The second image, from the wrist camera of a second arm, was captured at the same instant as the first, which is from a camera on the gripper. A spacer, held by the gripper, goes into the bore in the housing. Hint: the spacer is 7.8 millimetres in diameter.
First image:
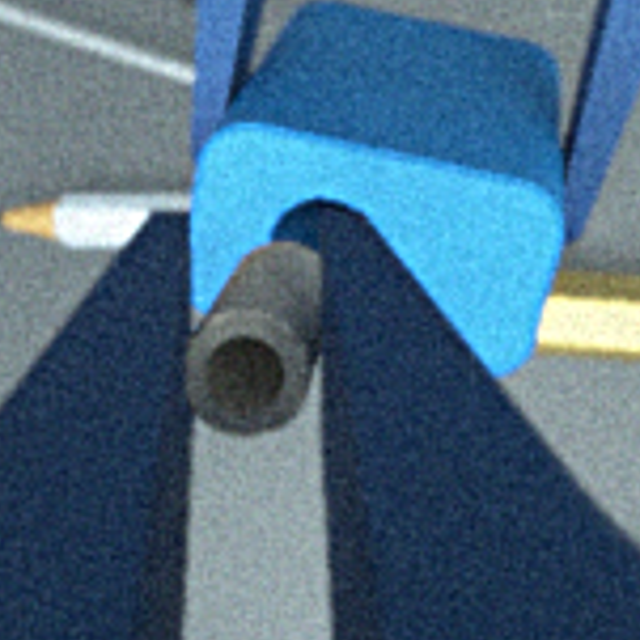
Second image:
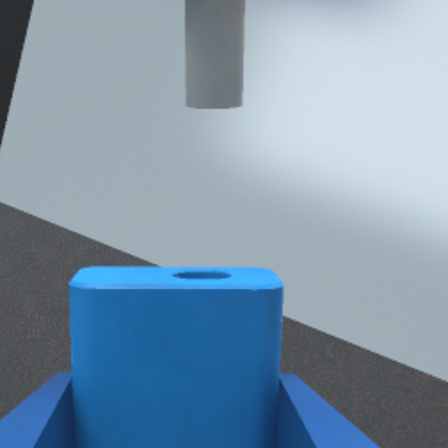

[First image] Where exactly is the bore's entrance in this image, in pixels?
[321, 249]
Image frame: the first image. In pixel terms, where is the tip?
[281, 294]
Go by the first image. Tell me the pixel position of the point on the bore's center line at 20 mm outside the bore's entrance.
[293, 325]
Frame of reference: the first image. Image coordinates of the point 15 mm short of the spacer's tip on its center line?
[264, 331]
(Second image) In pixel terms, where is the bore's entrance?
[201, 274]
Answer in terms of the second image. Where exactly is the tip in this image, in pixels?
[214, 105]
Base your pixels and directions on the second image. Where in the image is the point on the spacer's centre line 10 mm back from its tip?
[214, 23]
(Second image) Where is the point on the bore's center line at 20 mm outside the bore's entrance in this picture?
[204, 131]
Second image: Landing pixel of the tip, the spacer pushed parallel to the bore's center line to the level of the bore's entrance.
[210, 278]
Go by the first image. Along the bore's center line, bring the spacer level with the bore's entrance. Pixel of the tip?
[315, 207]
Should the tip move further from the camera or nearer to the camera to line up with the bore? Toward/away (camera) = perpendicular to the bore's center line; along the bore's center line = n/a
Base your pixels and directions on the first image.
Further
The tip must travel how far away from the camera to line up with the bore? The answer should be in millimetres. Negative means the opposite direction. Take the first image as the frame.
3.2
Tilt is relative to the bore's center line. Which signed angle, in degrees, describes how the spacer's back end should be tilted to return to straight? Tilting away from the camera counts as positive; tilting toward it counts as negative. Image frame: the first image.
+9°
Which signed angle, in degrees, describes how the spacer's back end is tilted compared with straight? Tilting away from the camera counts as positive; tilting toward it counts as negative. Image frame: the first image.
-9°
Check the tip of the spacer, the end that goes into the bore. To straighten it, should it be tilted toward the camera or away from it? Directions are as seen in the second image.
Toward the camera
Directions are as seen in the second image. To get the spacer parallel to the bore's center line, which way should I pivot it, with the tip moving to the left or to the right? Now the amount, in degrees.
Left, 1°
